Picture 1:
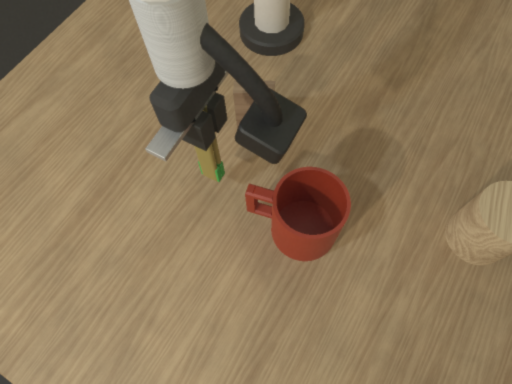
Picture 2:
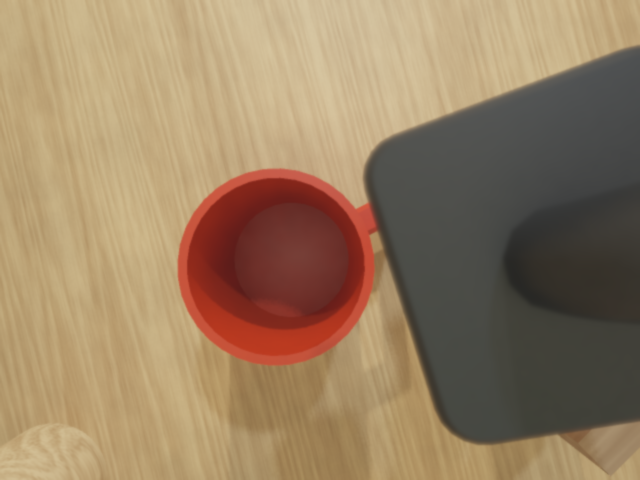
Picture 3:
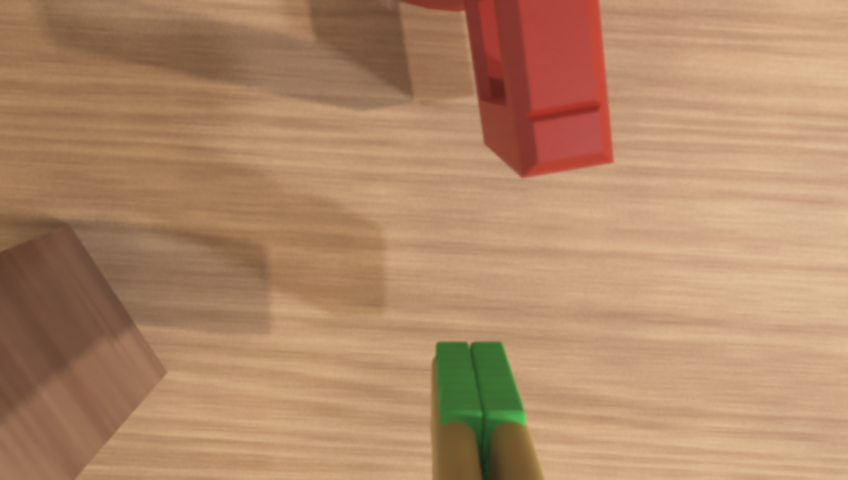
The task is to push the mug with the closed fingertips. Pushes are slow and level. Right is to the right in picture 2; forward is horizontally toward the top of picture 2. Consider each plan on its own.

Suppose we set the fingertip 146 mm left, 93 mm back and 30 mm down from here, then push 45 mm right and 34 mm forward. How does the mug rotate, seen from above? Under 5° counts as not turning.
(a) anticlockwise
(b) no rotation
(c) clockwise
a

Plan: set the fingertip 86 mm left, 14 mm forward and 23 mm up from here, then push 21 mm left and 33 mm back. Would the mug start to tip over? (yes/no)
no

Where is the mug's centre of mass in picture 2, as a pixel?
[298, 255]
